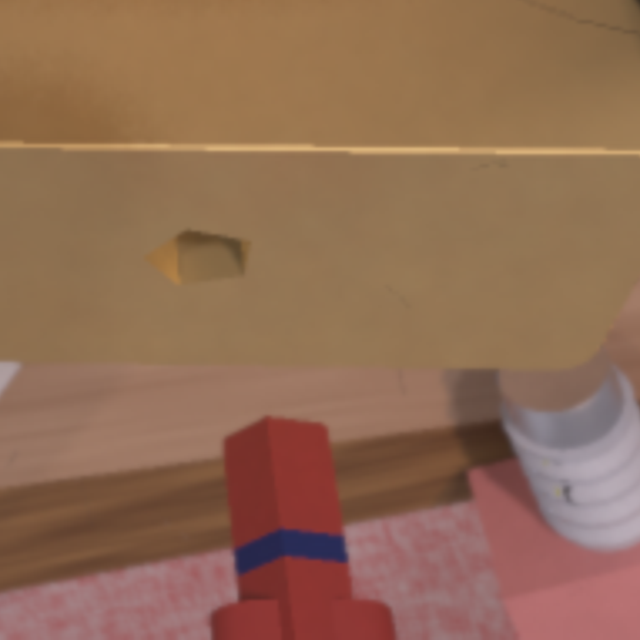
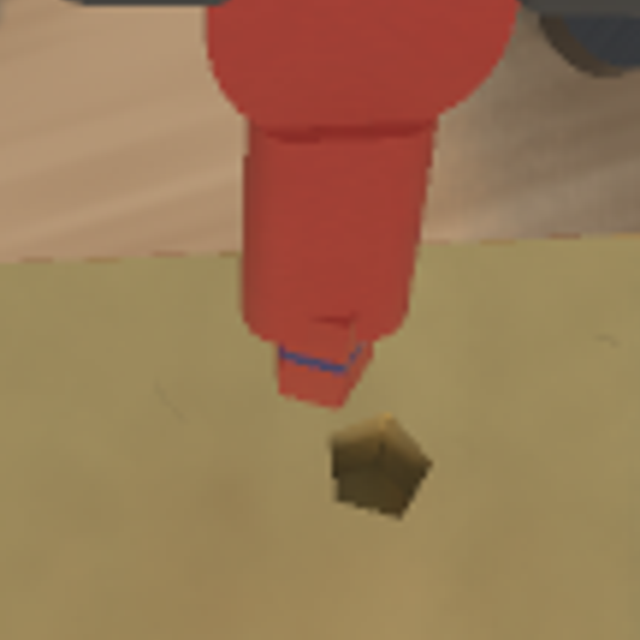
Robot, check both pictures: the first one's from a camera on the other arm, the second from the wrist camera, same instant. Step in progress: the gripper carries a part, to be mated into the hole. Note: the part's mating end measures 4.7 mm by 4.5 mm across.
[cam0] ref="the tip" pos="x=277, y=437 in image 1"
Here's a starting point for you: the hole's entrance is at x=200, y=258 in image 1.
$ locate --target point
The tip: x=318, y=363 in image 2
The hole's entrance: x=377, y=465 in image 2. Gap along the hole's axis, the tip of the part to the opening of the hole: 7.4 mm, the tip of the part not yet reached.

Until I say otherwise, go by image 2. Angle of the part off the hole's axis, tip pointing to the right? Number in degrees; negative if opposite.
1.6
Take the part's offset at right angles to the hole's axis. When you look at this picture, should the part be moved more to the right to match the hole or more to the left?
right
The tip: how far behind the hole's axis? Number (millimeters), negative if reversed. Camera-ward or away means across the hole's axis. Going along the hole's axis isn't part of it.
1
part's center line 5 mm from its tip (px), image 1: x=292, y=554
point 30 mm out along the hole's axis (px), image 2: x=439, y=208
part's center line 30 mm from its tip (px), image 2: x=346, y=71
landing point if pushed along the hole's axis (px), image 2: x=308, y=419
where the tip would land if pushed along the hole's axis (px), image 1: x=261, y=284
